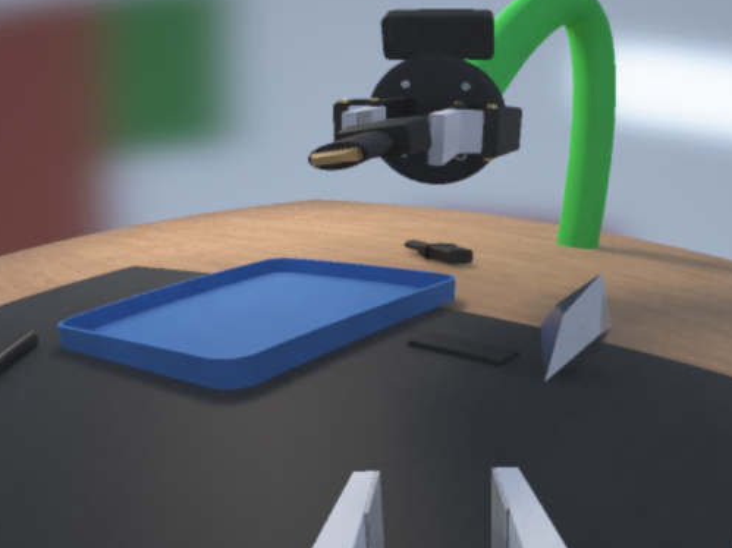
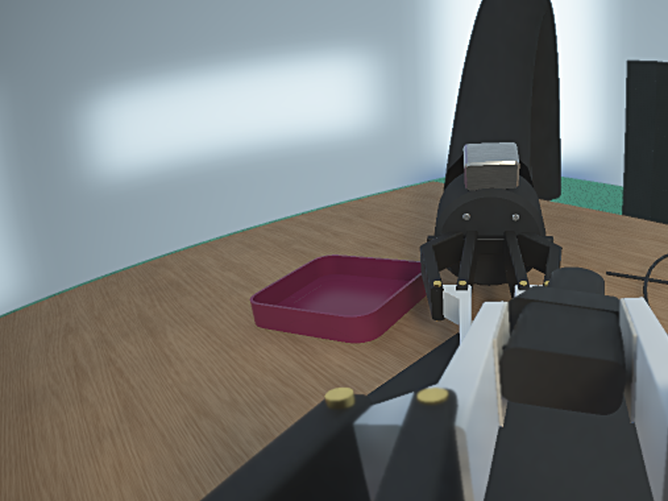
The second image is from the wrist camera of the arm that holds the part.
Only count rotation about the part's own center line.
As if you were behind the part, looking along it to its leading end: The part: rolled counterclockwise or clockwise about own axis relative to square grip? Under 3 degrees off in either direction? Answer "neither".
Clockwise
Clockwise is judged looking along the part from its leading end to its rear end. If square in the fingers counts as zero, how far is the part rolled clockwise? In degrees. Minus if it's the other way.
-9
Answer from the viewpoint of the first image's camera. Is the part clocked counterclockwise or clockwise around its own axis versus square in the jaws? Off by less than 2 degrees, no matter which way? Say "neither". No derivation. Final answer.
Counterclockwise
